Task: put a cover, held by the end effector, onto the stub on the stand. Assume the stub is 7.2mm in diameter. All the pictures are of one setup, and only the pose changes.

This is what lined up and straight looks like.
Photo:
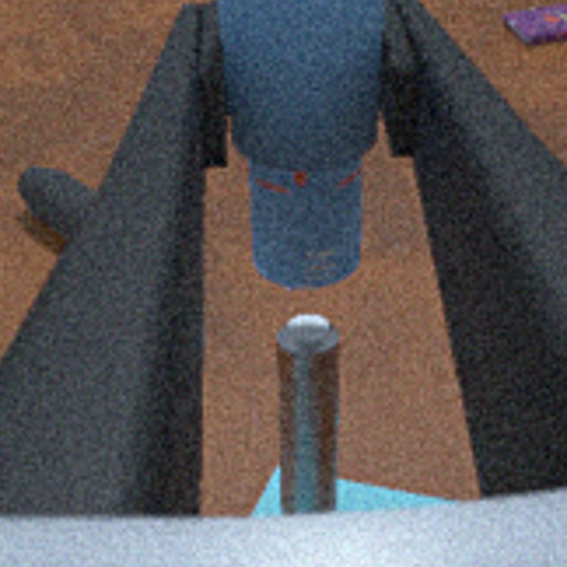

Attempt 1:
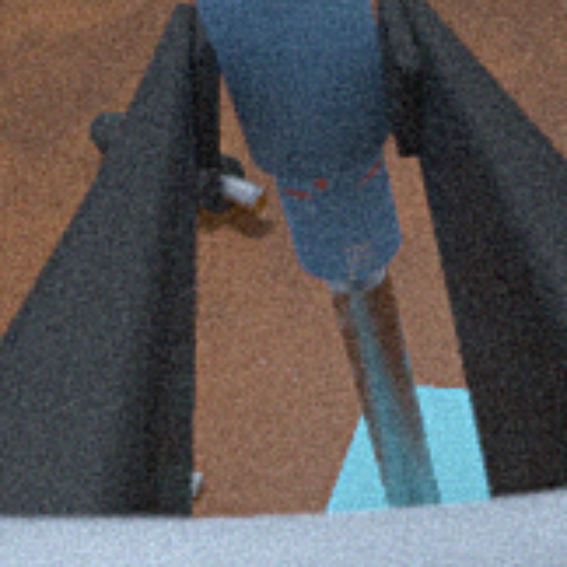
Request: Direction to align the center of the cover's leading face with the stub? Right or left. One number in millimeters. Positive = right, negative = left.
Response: 0.0
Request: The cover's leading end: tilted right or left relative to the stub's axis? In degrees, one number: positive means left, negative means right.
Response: 0

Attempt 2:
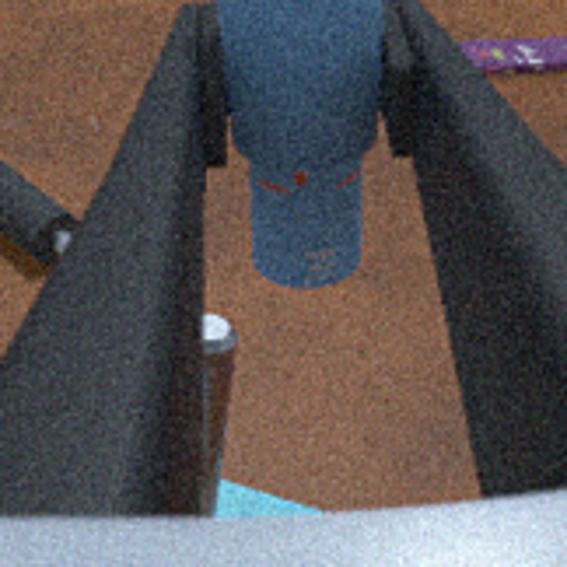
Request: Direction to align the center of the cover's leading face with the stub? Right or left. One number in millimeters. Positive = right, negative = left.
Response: -10.2
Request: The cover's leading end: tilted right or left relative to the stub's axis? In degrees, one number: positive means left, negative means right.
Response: -7

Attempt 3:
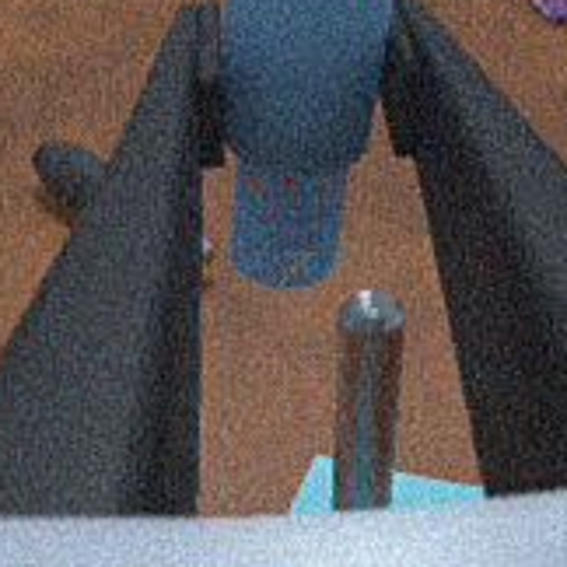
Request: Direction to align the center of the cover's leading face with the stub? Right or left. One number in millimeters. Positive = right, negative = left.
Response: +9.8
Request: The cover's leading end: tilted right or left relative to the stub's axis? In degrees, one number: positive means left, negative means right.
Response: +5

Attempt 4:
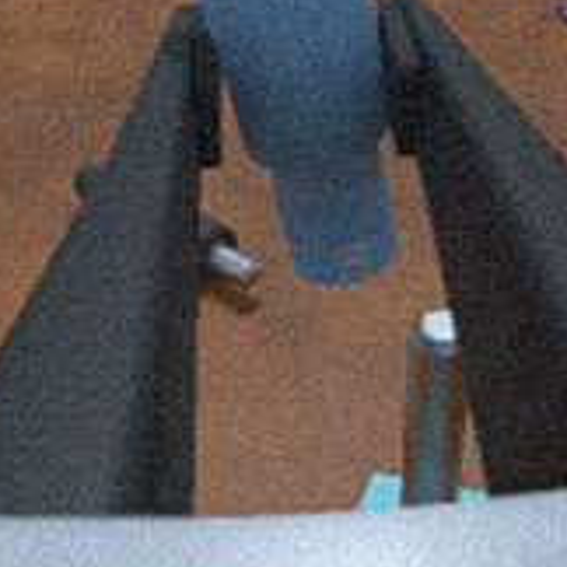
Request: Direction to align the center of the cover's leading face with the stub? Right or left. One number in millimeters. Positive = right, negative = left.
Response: +10.8
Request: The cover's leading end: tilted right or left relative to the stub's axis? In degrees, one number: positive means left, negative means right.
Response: -10

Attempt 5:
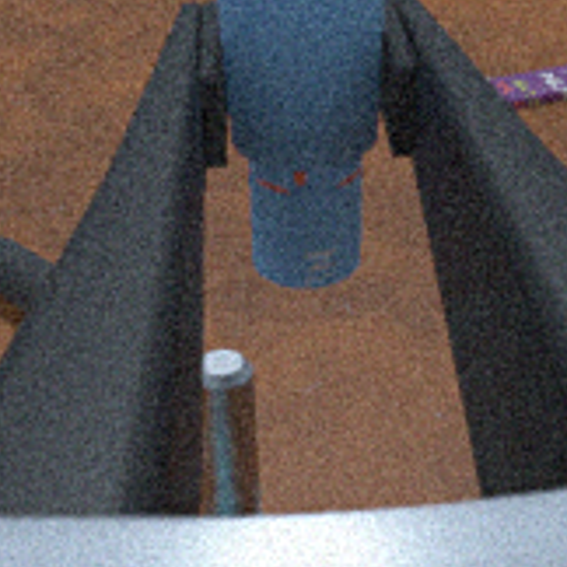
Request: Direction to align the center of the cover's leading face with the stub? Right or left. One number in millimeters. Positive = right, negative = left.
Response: -10.1
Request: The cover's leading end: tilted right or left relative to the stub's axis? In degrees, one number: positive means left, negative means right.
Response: +1

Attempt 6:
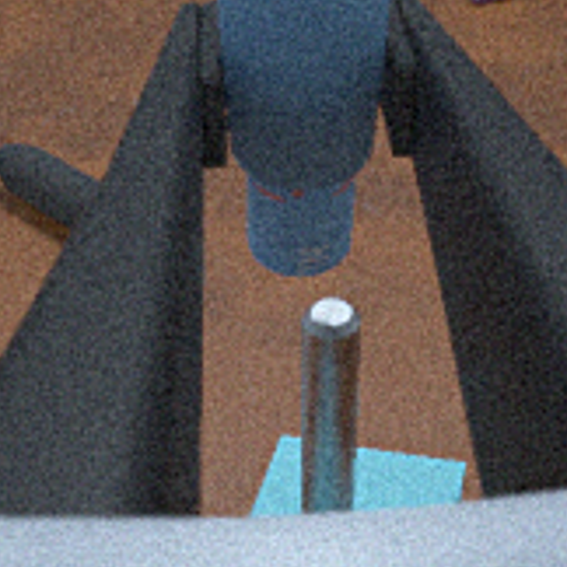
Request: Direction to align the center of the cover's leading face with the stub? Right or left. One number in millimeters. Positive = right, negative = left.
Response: +3.7
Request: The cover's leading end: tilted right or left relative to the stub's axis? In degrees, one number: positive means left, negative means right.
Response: +2
